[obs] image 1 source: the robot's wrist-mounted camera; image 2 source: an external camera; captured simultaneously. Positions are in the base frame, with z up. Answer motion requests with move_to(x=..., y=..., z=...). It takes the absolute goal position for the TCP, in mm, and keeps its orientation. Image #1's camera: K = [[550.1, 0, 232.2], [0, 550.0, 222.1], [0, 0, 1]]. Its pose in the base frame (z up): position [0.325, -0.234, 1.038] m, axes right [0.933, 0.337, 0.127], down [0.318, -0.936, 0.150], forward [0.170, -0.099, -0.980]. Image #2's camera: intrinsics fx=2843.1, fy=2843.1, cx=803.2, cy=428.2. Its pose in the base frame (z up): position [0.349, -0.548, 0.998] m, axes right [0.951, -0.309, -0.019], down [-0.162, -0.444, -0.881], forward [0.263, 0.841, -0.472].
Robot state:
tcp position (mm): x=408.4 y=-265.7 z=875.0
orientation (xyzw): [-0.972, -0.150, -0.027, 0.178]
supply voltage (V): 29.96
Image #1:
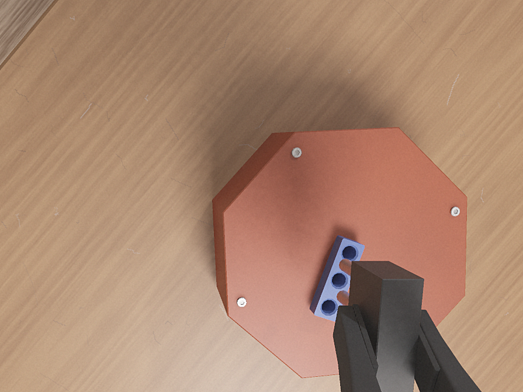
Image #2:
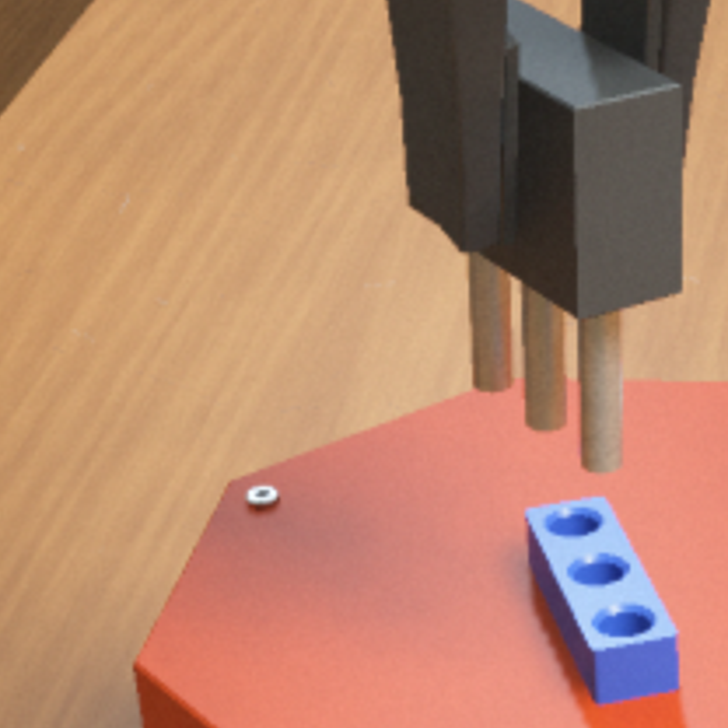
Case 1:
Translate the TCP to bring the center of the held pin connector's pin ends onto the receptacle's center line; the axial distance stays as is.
move_to(x=413.9, y=-263.5, z=875.0)

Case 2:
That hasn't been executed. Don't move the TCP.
move_to(x=408.4, y=-265.7, z=875.0)
